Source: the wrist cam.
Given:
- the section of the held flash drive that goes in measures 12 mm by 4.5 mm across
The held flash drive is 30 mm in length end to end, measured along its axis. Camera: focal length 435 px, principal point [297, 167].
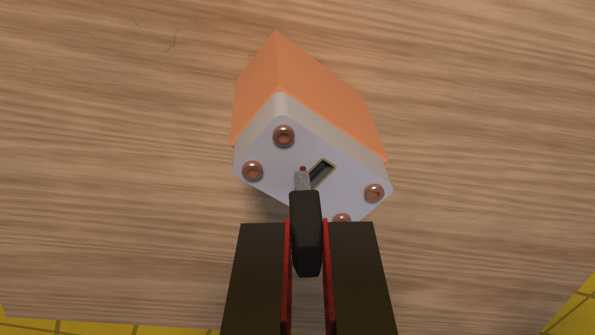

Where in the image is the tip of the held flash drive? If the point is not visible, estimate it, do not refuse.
[301, 185]

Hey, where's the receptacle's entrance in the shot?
[315, 176]

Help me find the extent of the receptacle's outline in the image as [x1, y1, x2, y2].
[297, 159, 335, 192]

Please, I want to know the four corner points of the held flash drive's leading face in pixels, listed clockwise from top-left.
[294, 170], [308, 170], [309, 198], [295, 199]

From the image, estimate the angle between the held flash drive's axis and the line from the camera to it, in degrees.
41 degrees

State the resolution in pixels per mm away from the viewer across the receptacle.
2.5

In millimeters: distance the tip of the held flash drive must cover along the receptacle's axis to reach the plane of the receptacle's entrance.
2.1 mm

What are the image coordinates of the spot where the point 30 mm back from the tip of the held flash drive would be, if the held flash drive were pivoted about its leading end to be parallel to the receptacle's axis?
[310, 258]

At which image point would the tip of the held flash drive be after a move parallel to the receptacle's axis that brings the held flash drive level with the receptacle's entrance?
[301, 181]

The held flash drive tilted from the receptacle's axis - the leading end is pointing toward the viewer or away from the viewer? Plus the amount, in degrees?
Toward, 2 degrees

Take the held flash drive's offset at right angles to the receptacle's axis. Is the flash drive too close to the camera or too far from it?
Too far

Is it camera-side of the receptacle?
No.

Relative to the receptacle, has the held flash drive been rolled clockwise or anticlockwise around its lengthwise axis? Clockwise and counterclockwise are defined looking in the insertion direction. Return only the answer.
Anticlockwise

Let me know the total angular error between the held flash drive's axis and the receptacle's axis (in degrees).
2 degrees
